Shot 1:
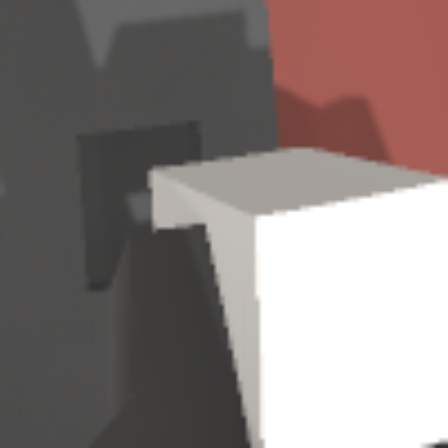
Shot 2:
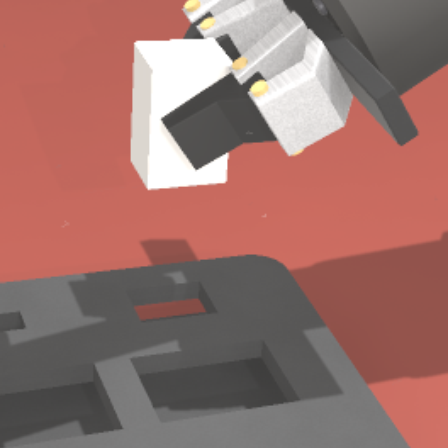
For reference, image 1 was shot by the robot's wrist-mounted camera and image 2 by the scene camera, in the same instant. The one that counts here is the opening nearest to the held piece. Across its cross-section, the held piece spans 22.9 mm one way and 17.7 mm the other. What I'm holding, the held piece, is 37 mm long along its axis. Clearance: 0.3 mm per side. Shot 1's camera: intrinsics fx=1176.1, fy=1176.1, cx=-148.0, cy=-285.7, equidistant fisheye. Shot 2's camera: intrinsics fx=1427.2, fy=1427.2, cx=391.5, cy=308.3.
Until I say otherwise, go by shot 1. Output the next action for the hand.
It's lined up and straight, so guide it straight in.
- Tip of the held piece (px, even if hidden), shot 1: (233, 259)
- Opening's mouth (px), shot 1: (144, 207)
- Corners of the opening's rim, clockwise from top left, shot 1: (76, 135), (199, 120), (209, 275), (87, 292)
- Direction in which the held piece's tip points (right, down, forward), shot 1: [0.02, 0.27, 0.96]
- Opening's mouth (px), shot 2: (171, 301)
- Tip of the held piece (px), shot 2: (177, 172)
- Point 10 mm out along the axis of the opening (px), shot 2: (172, 273)
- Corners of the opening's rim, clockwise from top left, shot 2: (125, 290), (199, 281), (218, 312), (141, 322)
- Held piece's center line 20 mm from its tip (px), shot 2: (181, 108)
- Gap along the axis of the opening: 44 mm
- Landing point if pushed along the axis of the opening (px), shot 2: (171, 301)
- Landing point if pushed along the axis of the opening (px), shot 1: (144, 206)

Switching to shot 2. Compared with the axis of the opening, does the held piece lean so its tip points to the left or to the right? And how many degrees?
0°

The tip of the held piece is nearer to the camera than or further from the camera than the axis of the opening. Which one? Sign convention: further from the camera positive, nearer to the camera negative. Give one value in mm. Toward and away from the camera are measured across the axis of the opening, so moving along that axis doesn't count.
0
